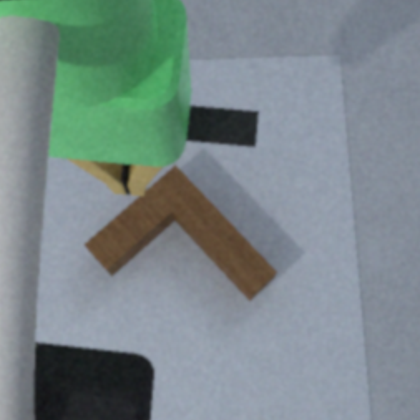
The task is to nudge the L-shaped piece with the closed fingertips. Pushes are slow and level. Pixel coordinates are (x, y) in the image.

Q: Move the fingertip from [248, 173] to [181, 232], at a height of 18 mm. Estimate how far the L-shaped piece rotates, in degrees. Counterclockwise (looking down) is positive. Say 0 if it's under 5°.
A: 0
